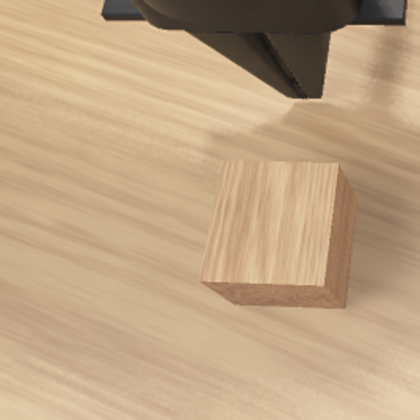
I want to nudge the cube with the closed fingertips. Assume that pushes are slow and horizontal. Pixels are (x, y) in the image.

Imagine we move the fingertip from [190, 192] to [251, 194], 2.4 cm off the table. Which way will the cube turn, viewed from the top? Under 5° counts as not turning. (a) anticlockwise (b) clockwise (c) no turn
b
